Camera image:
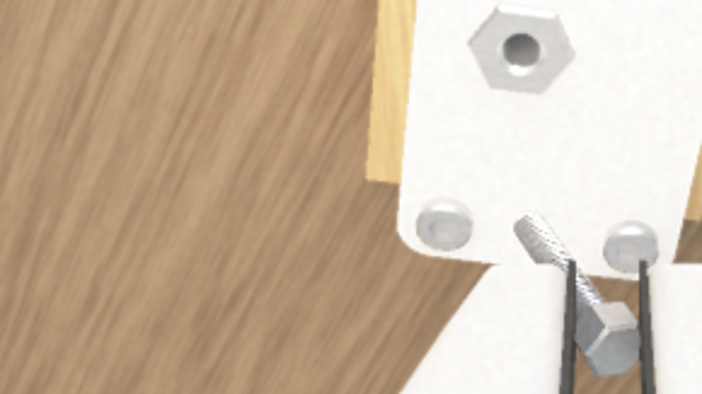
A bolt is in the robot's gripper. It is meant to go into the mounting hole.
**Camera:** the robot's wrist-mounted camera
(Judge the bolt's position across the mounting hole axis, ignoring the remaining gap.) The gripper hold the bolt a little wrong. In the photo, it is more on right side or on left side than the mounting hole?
Right side
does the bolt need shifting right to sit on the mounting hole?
no
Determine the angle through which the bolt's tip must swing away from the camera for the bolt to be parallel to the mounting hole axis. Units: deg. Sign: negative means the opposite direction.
-5
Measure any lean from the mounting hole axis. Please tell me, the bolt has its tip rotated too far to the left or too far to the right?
Too far to the left.
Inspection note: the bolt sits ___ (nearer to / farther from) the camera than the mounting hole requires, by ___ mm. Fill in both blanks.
Farther from, 3.2 mm
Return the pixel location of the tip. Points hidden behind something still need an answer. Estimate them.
(527,223)
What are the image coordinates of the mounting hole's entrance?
(521,53)
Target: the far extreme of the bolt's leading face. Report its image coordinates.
(526,238)
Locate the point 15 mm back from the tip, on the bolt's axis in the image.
(598,324)
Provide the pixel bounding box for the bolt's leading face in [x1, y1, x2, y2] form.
[512, 209, 543, 238]
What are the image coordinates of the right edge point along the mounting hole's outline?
(540,55)
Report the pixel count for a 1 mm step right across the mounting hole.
9.4
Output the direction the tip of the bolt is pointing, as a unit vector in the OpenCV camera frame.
[-0.42, -0.39, 0.82]
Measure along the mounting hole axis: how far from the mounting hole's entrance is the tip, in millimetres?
25.7 mm
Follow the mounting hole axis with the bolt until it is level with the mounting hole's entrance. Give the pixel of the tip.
(540,81)
